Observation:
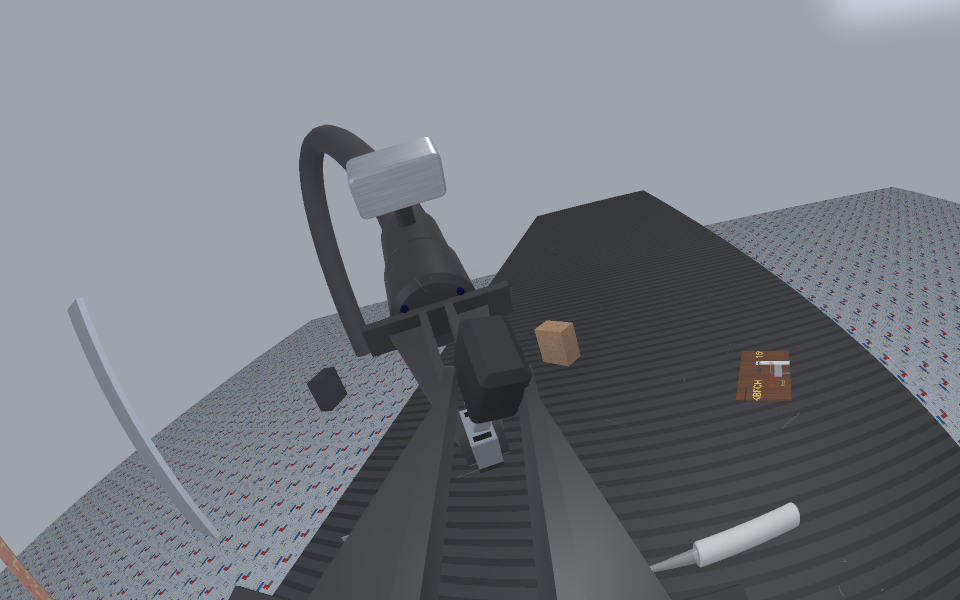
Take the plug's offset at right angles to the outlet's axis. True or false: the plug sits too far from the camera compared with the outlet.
True
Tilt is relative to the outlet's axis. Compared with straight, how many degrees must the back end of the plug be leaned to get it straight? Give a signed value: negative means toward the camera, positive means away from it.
+10°
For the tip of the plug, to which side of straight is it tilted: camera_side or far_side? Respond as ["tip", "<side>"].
["tip", "far_side"]
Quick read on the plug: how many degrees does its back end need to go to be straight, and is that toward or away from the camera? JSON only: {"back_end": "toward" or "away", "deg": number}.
{"back_end": "away", "deg": 10}
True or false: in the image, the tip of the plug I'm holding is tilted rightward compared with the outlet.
False
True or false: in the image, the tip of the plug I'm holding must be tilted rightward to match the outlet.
True
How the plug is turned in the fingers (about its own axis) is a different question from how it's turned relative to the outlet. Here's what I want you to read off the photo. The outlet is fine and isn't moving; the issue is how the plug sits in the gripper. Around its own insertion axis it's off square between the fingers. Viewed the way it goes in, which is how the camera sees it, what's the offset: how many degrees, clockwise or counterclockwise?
17 degrees counterclockwise
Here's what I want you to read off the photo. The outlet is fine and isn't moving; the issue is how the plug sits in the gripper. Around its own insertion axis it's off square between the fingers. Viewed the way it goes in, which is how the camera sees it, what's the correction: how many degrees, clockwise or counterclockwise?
17 degrees clockwise
